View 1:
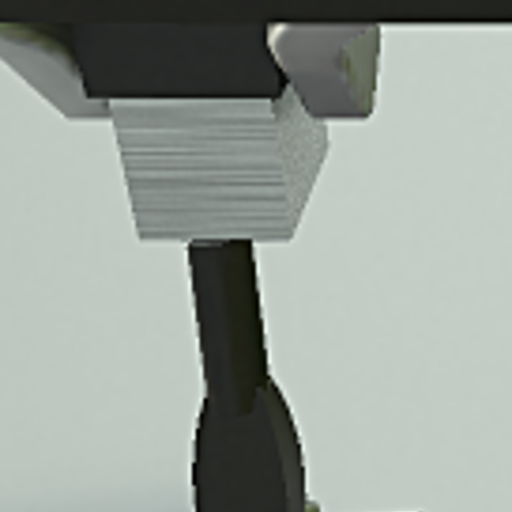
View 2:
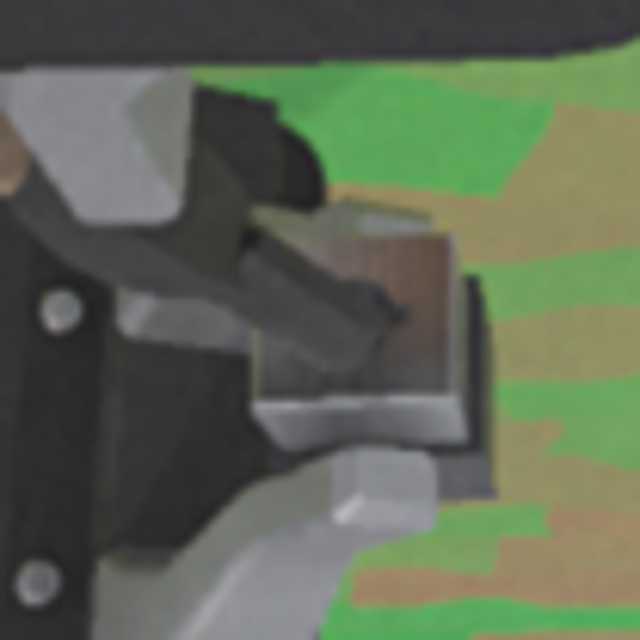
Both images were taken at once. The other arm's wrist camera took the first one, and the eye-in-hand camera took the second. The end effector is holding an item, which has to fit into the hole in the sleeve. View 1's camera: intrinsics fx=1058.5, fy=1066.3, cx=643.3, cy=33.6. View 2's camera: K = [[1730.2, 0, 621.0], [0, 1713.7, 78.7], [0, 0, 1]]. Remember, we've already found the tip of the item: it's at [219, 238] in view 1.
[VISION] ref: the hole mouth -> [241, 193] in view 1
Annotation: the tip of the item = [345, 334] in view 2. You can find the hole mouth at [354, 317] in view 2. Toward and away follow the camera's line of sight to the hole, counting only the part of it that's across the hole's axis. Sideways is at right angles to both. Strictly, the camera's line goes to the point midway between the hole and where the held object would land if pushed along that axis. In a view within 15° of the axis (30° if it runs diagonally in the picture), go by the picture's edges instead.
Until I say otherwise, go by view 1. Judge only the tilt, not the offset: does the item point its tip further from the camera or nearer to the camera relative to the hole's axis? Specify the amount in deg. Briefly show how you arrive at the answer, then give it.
Tip at [219, 238]
30 mm back along its center line: [249, 469]
If it were straight, that would be at [250, 414]
The difference has a component of 68.4 px nearer to the camera
At about 5.43 px/mm, that's 68.4 / 5.43 = 12.6 mm
Its tail end leans asin(12.6 / 30) = 25° that way, so its tip points further from the camera
Final answer: further, 25°

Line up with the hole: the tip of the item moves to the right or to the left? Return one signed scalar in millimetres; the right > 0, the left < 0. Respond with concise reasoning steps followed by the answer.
Tip at [219, 238], hole at [241, 193]
Gap along the axis ≈ 6.9 mm
Pushed straight in, it lands at [211, 193]
Its miss has a component of 29.6 px to the left
Scale that way ≈ 8.65 px/mm
Offset = 29.6 / 8.65 = 3.4 mm
Final answer: 3.4
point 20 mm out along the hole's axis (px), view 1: [262, 318]
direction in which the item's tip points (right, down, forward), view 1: [-0.11, -0.99, -0.04]
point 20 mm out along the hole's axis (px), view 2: [326, 254]
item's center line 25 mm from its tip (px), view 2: [187, 232]
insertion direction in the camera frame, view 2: [-0.01, 0.41, 0.91]
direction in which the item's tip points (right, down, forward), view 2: [0.40, 0.46, 0.79]
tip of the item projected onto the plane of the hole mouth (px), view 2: [354, 353]
